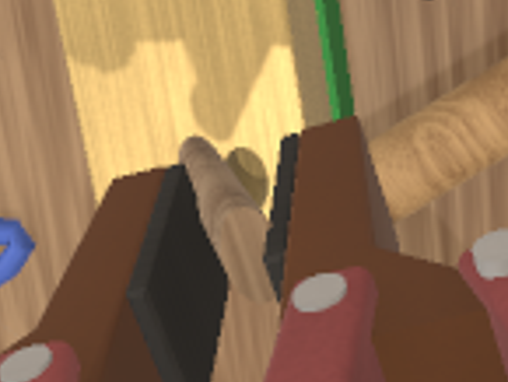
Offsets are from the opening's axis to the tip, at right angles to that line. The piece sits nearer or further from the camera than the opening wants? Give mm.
Nearer, 5 mm.

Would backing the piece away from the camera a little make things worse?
No

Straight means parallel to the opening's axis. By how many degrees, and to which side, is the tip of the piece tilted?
9° to the left

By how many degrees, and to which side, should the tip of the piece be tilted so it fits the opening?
9° to the right

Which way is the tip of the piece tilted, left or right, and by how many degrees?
Left, 9 degrees

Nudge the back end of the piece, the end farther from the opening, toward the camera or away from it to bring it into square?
Away from it

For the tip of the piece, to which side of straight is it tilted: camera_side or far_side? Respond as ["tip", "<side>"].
["tip", "far_side"]

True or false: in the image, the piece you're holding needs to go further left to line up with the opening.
False

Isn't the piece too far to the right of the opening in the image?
No

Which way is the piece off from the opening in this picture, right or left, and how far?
Left, 6 mm

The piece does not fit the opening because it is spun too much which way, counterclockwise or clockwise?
counterclockwise

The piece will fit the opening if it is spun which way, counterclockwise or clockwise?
clockwise
